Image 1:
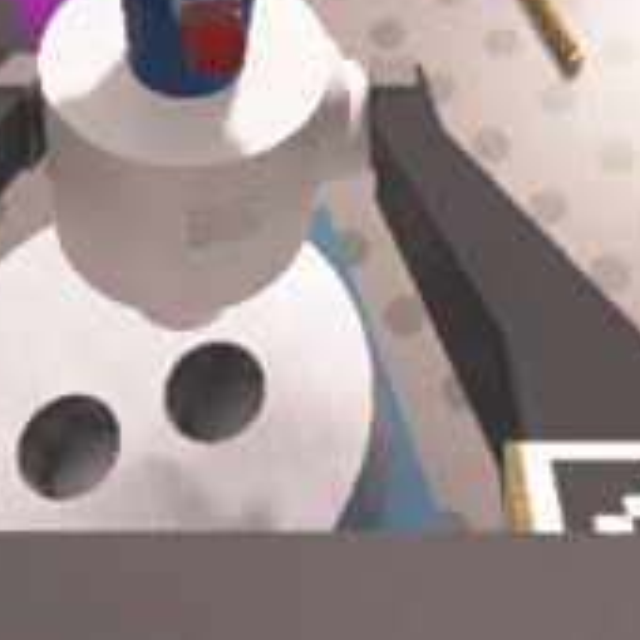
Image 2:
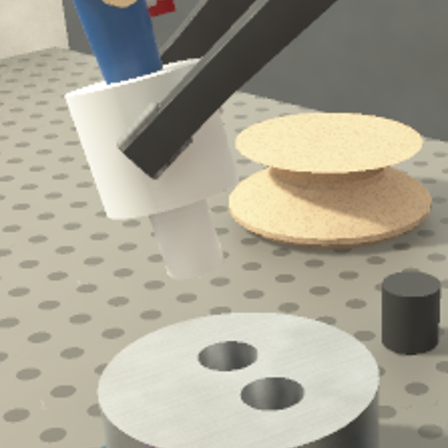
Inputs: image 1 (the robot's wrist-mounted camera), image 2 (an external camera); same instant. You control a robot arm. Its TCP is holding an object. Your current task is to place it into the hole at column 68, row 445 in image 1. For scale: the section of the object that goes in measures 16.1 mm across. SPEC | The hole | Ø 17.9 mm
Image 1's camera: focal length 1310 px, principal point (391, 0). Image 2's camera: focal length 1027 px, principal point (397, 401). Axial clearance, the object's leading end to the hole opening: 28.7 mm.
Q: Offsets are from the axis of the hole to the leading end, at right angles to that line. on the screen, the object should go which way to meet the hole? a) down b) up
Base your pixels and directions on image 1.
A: a
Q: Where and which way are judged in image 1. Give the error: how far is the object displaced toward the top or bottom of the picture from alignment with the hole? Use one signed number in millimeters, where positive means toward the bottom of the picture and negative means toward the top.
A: -15.2 mm
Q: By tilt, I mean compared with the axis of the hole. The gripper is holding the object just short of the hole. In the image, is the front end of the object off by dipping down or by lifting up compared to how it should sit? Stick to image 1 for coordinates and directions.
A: down
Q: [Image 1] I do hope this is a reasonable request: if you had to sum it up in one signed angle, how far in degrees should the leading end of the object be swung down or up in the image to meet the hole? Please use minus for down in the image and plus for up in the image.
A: +11°
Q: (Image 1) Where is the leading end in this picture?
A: (183, 288)
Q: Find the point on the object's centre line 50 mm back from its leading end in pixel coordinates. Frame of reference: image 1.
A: (186, 70)
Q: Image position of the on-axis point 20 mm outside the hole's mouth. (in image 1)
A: (32, 407)
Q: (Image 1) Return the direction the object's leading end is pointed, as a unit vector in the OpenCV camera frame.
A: [-0.12, 0.72, 0.68]
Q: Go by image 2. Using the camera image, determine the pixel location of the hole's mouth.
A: (272, 393)
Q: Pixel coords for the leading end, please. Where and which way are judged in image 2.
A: (197, 269)
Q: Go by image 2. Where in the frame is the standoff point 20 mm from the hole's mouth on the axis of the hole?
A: (268, 329)
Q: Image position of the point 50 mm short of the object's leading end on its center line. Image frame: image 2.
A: (138, 88)
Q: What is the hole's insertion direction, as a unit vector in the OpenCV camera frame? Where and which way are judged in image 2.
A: [-0.02, 0.85, 0.53]
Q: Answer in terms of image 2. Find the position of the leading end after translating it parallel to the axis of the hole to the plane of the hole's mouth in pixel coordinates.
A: (206, 358)
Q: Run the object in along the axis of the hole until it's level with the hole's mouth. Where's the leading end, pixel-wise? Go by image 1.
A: (218, 353)
